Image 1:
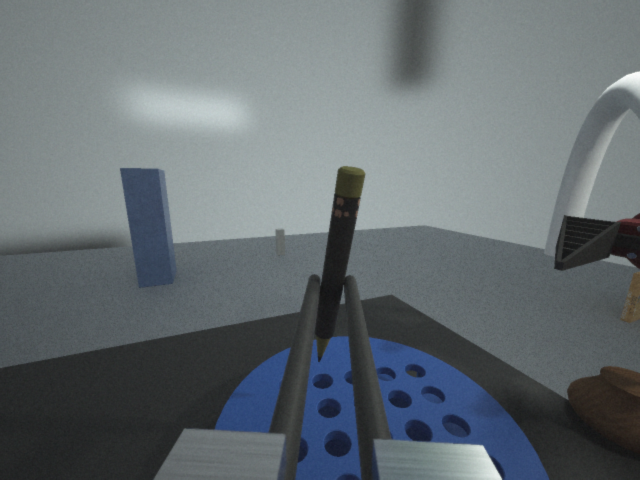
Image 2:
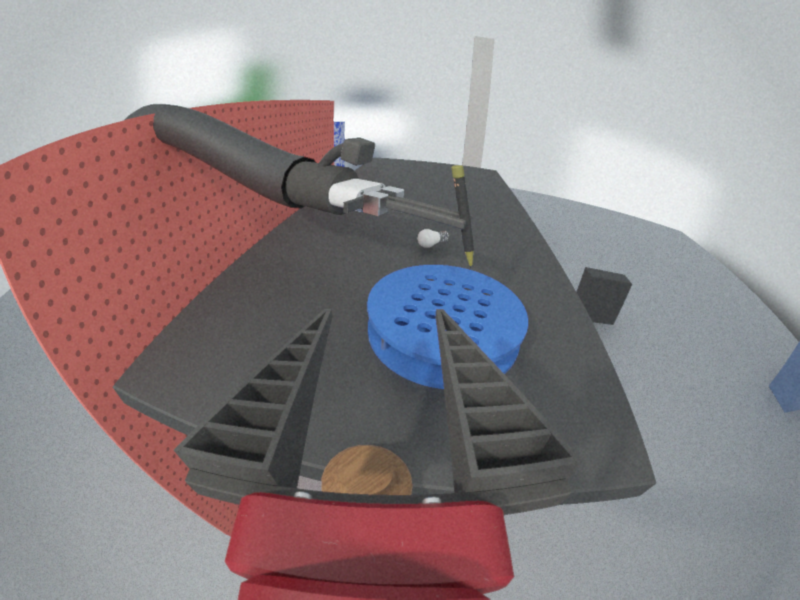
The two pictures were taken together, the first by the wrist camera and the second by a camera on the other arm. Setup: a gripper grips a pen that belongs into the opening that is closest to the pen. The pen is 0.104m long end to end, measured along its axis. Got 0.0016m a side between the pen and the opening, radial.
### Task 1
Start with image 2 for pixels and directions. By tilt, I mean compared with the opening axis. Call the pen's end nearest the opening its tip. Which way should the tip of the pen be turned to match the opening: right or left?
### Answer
Left

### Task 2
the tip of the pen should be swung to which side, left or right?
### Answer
left

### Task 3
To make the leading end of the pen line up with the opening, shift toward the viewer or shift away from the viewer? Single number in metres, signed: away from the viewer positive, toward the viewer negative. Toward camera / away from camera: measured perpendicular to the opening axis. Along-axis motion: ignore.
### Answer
-0.0054

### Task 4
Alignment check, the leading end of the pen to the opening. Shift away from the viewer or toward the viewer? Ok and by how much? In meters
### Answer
0.0054 m toward
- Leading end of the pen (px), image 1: [319, 361]
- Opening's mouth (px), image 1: [328, 407]
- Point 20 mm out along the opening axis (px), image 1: [329, 377]
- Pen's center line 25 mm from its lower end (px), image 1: [324, 327]
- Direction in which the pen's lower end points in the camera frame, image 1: [-0.12, 0.88, 0.45]
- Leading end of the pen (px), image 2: [471, 269]
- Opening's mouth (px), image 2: [464, 296]
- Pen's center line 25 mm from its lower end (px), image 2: [468, 247]
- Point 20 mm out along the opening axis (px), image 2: [467, 280]
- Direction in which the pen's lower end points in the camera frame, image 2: [0.21, 0.82, 0.53]
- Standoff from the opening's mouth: 0.0295 m
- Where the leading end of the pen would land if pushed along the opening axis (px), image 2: [466, 294]
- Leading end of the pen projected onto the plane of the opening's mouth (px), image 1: [318, 406]
